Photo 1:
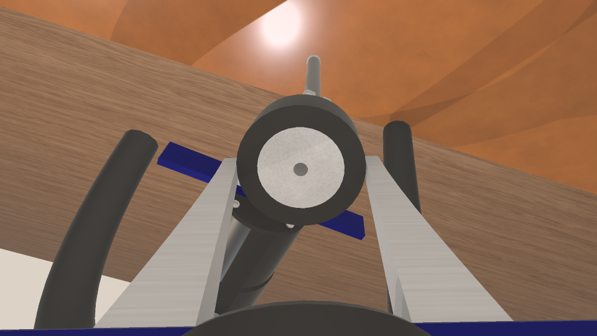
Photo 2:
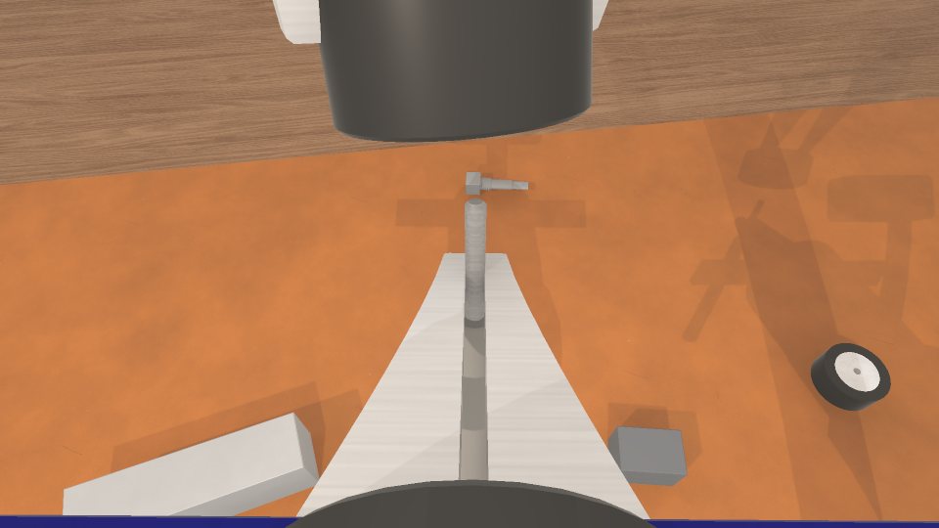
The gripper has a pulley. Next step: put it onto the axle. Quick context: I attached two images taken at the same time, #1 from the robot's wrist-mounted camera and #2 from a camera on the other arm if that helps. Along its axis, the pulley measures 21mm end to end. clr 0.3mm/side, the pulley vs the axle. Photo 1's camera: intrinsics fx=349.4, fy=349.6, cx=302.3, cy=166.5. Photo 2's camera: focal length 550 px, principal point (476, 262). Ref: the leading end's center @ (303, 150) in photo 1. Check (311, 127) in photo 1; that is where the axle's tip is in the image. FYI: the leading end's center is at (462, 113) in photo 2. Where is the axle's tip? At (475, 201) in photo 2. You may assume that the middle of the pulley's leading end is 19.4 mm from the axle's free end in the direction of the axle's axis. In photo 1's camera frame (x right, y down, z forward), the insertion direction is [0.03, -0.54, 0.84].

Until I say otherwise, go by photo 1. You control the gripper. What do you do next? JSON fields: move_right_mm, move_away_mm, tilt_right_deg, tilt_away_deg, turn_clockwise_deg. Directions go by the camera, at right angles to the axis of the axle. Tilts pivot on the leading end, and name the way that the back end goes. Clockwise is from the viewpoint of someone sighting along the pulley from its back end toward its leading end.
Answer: {"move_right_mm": 3.3, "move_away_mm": -1.2, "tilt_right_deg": 1, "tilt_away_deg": 10, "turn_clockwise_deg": 0}
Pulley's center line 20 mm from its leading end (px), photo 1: (300, 168)
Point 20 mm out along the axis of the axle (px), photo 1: (311, 149)
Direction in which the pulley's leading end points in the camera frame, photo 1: [0.05, -0.37, 0.93]
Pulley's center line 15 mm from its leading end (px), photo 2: (454, 26)
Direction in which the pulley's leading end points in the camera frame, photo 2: [0.08, 0.91, 0.42]
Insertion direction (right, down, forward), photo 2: [-0.01, 0.83, 0.56]
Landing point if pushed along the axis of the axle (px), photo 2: (463, 206)
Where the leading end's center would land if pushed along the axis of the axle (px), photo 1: (304, 129)
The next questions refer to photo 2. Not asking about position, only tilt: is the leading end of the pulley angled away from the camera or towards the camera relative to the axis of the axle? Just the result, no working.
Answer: Towards
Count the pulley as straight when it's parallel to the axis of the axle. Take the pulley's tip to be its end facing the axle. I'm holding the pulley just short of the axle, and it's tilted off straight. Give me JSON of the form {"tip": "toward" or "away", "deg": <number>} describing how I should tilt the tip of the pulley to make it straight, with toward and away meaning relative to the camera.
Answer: {"tip": "away", "deg": 9}
